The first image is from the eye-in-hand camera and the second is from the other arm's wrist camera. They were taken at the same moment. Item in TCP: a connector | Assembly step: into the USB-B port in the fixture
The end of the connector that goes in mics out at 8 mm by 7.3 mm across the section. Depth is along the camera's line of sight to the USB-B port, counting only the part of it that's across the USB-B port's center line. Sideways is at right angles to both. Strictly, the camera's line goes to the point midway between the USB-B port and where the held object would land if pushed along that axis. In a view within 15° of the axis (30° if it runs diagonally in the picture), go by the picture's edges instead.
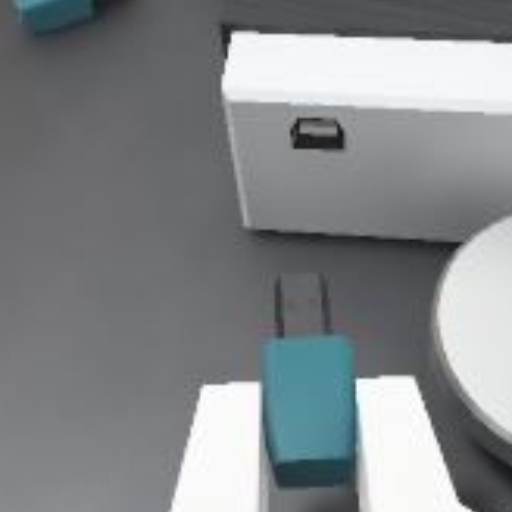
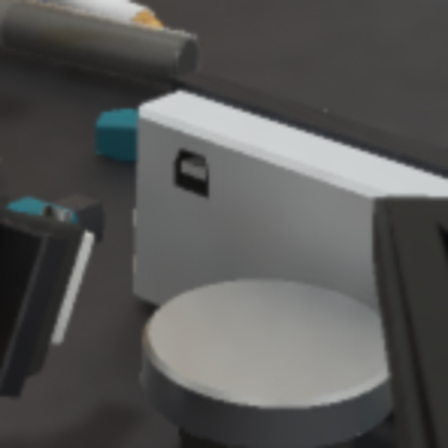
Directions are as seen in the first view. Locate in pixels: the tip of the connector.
(300, 286)

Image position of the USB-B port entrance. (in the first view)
(317, 134)

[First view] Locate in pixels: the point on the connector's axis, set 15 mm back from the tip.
(306, 374)

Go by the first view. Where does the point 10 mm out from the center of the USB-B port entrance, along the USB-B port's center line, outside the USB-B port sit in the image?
(312, 181)

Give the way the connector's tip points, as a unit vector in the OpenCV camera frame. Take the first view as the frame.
[-0.04, -0.71, 0.70]

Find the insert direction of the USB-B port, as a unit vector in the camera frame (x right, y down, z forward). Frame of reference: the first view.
[0.11, -0.79, 0.60]

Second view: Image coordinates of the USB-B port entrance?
(191, 172)

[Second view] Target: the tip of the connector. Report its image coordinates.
(87, 216)

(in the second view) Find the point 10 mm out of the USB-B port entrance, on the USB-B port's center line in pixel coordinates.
(157, 186)

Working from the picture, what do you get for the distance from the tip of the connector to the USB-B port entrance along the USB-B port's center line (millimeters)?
30

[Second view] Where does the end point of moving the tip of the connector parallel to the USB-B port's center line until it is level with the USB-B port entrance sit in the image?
(191, 172)

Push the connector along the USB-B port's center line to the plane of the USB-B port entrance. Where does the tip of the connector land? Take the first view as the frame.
(317, 134)

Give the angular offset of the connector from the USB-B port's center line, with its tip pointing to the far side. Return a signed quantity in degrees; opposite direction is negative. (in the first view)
8

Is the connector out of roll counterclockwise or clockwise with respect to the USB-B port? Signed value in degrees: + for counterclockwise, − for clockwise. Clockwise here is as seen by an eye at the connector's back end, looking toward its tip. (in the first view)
0
